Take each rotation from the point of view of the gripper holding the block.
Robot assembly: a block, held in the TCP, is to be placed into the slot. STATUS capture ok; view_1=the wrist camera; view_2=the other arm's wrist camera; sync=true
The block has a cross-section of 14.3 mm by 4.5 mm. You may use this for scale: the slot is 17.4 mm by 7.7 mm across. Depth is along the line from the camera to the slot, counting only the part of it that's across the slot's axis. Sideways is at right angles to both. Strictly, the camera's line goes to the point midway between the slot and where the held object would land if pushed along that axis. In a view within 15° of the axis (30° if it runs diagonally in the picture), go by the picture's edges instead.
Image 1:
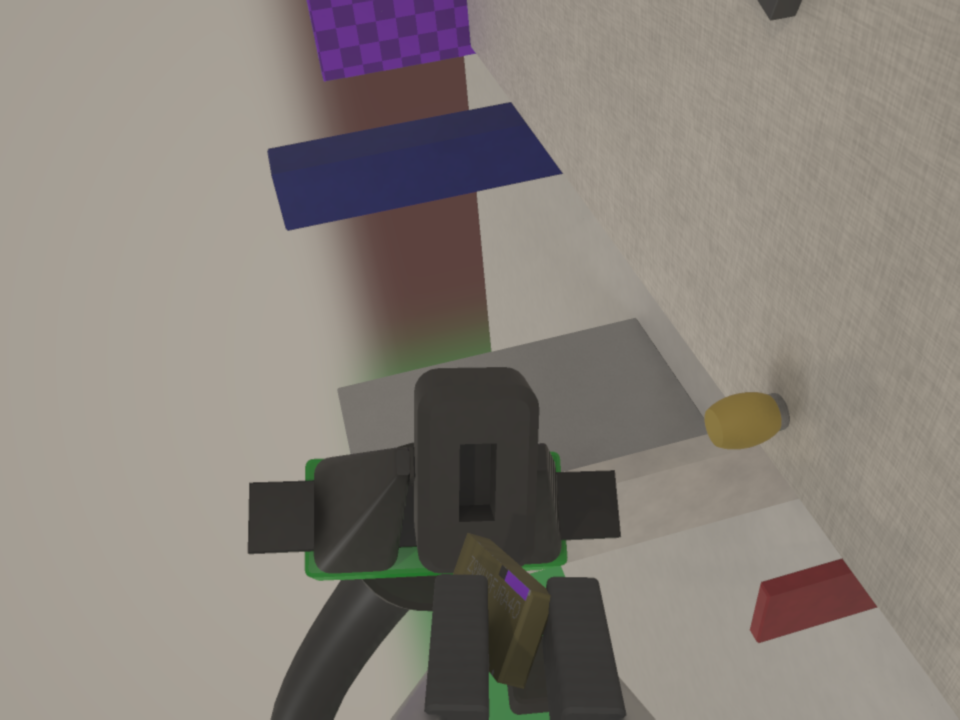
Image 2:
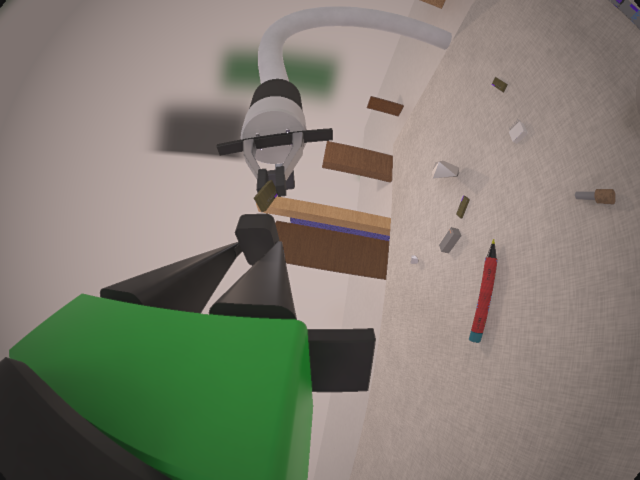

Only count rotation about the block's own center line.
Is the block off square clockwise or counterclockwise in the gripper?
clockwise
